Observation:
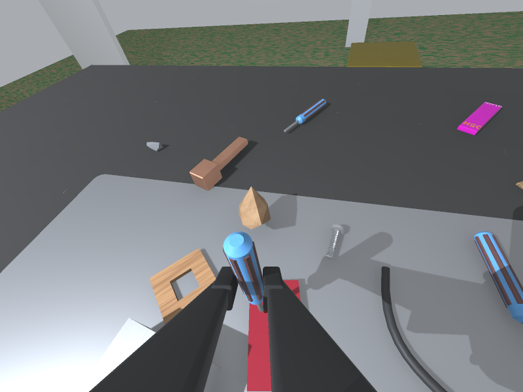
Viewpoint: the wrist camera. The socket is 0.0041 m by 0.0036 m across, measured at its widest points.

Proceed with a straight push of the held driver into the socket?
No. Move the held driver 0.3 cm to the right. Then guide it straight in.
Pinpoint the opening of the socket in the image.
(265, 310)
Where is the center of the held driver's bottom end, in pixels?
(261, 309)
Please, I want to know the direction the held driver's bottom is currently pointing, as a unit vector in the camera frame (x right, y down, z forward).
[0.10, 0.66, 0.75]
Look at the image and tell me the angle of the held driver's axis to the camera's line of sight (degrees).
16 degrees
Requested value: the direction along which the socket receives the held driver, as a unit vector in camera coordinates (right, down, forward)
[0.11, 0.66, 0.74]
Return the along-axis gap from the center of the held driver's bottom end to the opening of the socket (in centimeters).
0.7 cm
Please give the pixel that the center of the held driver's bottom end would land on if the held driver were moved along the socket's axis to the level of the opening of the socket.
(262, 312)
